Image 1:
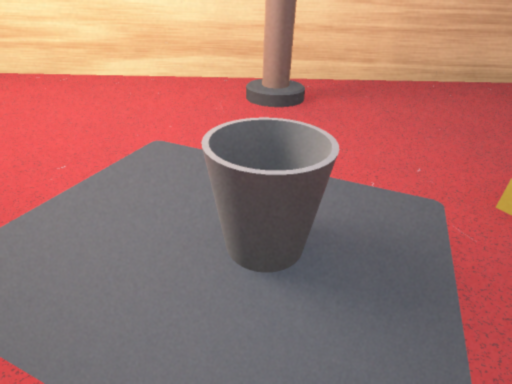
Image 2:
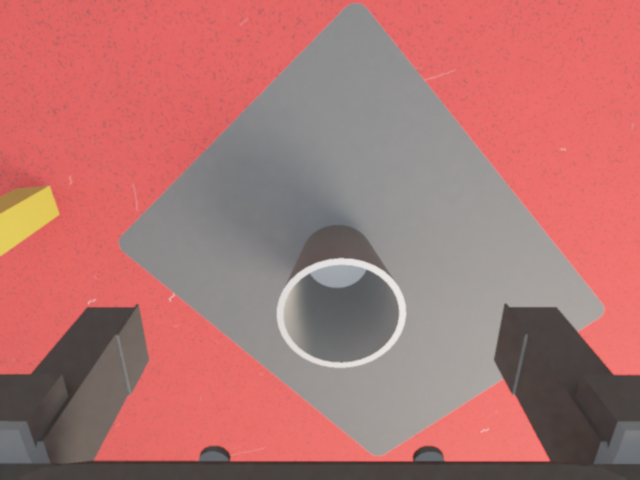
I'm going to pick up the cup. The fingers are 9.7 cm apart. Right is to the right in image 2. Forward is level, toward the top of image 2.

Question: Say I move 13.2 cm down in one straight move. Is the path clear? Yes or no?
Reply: Yes
